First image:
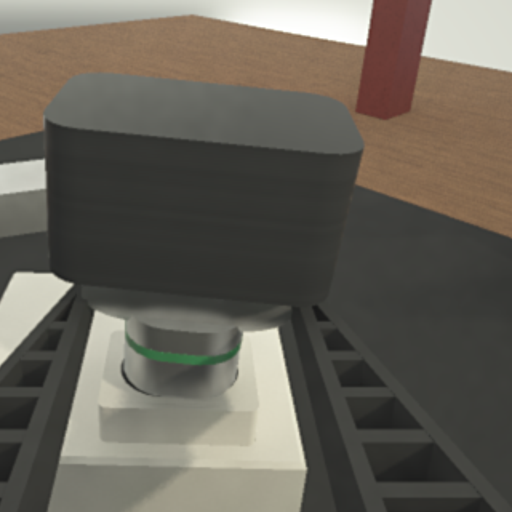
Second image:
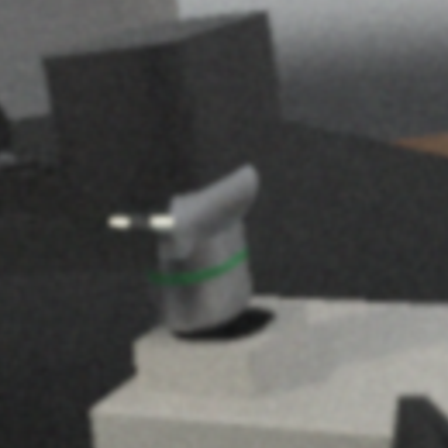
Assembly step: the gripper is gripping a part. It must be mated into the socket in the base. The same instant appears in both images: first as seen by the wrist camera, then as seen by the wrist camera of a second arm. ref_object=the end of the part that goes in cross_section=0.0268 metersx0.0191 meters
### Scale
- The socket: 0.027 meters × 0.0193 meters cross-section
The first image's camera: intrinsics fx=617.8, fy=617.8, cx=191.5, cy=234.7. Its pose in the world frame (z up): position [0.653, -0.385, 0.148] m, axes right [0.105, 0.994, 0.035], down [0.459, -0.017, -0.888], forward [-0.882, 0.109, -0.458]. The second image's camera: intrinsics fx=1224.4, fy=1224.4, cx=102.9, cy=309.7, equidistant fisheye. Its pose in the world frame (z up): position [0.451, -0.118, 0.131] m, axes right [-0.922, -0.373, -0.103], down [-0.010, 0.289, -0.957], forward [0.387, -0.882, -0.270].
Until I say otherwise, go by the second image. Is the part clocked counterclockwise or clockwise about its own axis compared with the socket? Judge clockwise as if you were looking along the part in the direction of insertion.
clockwise
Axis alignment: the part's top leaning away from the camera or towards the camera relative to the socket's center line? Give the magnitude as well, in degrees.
towards, 1°
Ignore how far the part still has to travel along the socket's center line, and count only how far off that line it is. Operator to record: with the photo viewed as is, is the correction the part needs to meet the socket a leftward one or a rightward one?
Rightward
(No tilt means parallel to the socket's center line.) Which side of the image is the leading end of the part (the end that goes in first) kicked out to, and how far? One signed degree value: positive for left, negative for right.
-4°
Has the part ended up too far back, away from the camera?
Yes
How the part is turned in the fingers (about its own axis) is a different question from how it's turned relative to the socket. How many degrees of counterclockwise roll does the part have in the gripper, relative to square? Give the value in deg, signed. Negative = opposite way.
-3
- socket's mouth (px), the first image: (179, 367)
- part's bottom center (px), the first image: (179, 370)
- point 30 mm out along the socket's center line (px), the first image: (183, 261)
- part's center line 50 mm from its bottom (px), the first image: (198, 179)
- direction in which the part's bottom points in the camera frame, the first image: [-0.08, 0.86, 0.50]
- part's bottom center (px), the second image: (205, 311)
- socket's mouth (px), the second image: (224, 323)
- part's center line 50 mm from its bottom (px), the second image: (170, 96)
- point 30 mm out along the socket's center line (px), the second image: (213, 194)
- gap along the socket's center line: 2.8 mm
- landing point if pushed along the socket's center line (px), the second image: (206, 323)
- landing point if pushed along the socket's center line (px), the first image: (179, 379)
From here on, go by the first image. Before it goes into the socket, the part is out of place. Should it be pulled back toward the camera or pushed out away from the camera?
Pushed out
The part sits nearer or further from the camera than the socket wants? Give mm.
Nearer, 4.5 mm.
